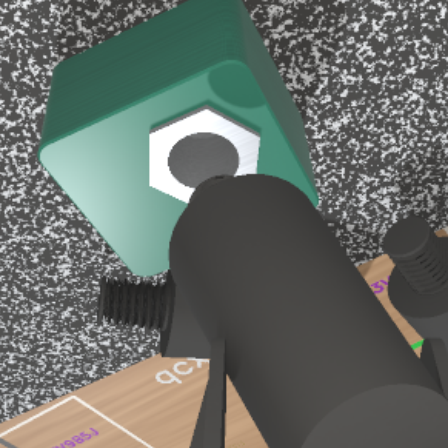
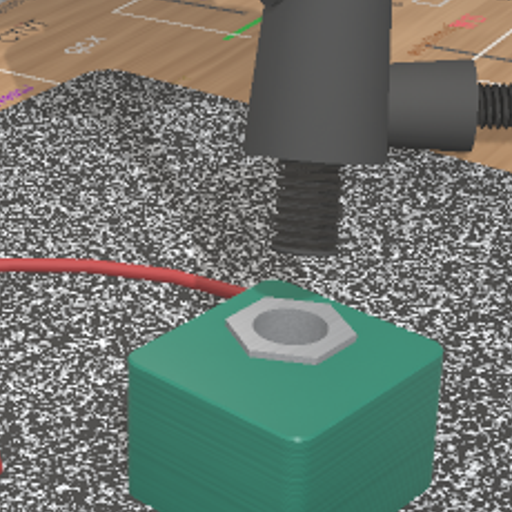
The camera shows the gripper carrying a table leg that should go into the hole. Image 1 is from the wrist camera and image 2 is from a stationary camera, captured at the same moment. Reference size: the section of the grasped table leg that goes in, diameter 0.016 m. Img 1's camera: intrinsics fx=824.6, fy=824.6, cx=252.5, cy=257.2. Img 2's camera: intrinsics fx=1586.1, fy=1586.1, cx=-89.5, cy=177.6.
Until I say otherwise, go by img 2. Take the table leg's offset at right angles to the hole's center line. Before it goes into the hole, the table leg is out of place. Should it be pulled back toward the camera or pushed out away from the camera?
Pulled back
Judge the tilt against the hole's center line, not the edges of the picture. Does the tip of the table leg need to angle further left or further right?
Further right
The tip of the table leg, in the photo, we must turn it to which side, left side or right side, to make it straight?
right
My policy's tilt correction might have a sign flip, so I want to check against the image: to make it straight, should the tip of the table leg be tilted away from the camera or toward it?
The tip should be tilted away from the camera.
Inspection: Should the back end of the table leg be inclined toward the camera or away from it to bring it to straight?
The back end should be inclined 20° toward the camera.
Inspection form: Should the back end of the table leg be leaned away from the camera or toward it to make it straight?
The back end should be leaned 20° toward the camera.
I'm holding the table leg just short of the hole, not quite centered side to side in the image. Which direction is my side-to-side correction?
Leftward.
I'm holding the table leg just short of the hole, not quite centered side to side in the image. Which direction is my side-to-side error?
Rightward.
